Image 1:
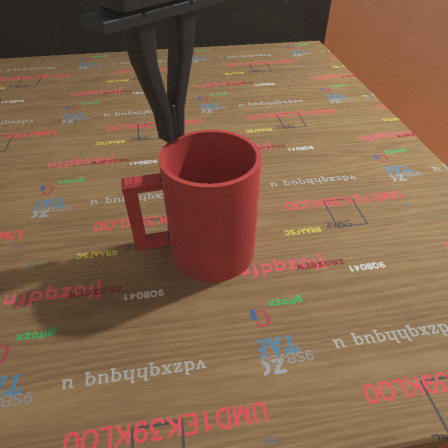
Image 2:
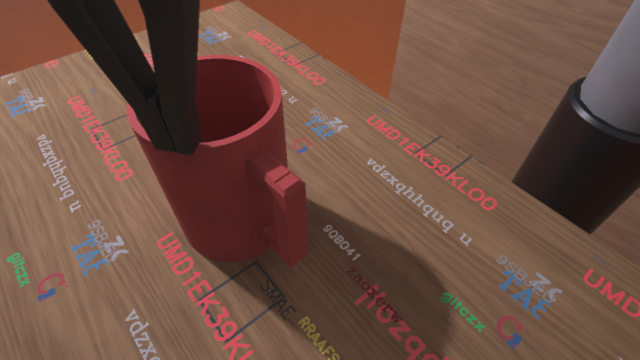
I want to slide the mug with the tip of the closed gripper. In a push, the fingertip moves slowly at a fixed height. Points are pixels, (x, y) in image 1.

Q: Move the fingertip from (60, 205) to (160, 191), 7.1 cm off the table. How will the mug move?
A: It slides along with almost no turn.
